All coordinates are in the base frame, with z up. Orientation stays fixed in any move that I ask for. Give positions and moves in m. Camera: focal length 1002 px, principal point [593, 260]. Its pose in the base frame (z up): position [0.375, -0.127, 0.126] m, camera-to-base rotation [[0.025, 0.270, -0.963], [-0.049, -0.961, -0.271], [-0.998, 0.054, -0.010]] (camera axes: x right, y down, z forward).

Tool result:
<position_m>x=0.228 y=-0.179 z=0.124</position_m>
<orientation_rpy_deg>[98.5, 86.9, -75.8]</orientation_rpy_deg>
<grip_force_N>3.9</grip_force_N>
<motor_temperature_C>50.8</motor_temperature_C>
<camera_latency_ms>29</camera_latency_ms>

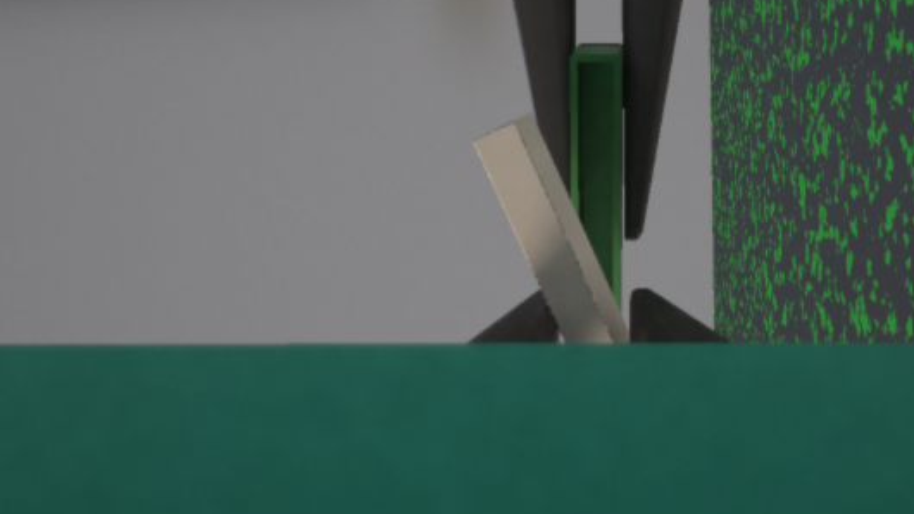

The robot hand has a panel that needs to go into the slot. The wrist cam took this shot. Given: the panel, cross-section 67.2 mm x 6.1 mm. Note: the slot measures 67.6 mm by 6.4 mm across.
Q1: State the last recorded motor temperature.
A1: 50.8 C
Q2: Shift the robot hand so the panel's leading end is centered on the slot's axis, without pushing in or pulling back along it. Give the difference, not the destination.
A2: x=0.000 y=0.006 z=0.000
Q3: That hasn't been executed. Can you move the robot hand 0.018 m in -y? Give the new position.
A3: x=0.228 y=-0.197 z=0.124
